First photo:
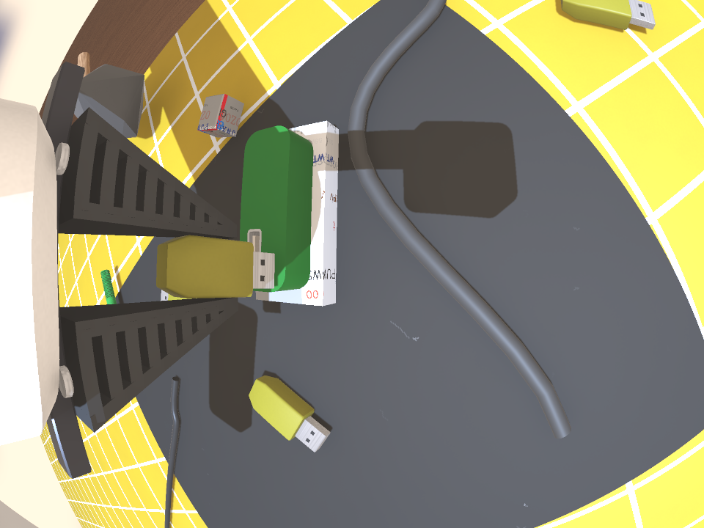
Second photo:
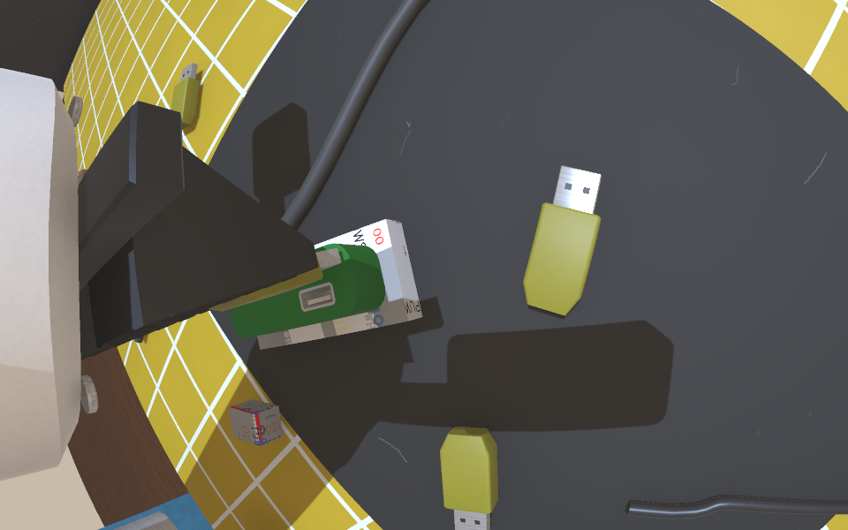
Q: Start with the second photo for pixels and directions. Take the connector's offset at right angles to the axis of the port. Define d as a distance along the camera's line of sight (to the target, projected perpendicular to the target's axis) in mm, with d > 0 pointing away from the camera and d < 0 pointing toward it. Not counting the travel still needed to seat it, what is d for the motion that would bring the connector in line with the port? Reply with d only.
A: 6.0
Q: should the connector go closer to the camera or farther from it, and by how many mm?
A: farther from the camera, 6.0 mm
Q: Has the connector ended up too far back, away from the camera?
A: No
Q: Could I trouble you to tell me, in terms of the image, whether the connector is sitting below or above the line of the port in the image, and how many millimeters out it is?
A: Above, 10.9 mm
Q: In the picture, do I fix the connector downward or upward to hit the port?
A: Fix it downward in the picture.
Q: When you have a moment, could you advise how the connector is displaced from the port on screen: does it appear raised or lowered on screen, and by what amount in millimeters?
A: Raised, 10.9 mm
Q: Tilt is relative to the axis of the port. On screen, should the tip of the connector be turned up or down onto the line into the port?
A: down
